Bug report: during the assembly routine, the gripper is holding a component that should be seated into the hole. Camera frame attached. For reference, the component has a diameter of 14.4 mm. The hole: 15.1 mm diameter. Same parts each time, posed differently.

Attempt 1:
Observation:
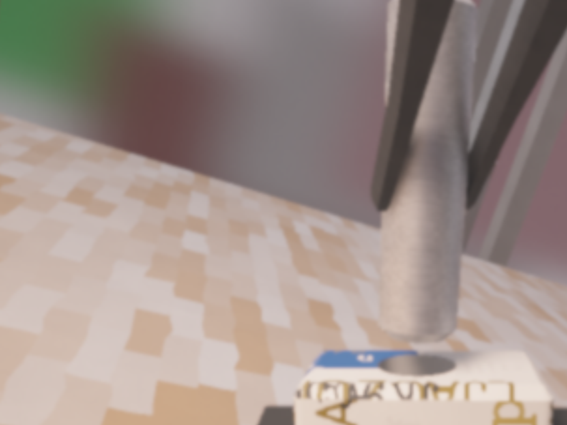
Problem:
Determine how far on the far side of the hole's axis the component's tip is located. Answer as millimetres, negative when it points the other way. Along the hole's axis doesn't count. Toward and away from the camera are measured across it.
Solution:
-1.9
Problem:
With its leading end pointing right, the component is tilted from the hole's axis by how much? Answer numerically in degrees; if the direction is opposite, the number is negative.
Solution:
-3
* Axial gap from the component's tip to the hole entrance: 6.1 mm

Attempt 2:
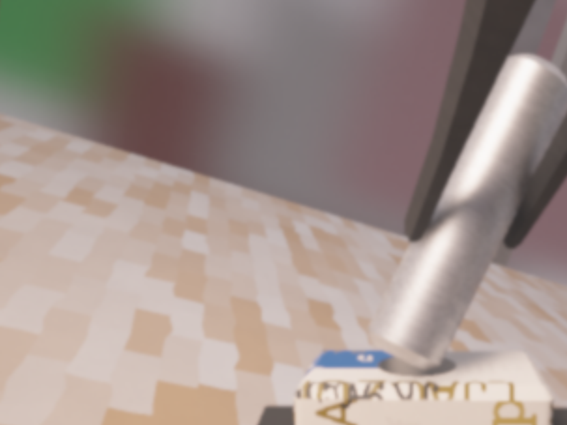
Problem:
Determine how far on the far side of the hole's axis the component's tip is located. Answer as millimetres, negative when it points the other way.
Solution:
-6.4
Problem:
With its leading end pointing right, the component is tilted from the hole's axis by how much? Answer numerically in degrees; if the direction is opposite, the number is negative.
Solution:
-26
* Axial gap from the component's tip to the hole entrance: 3.3 mm

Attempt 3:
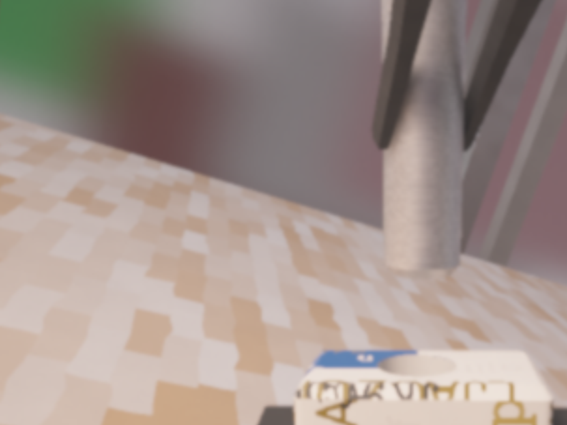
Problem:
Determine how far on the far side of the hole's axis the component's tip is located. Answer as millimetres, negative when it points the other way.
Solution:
6.3
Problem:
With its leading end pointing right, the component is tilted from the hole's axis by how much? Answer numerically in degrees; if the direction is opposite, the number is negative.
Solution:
0
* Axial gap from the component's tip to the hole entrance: 16.1 mm

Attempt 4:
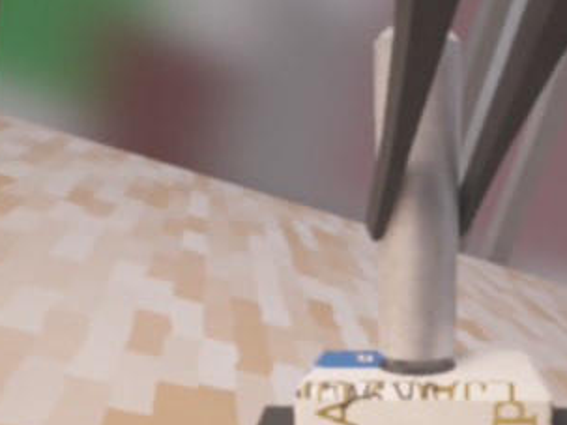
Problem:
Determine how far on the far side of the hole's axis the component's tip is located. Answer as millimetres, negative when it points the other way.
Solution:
0.0
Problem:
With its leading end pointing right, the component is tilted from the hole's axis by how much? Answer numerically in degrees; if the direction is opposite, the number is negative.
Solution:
0
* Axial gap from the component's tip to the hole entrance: 1.0 mm
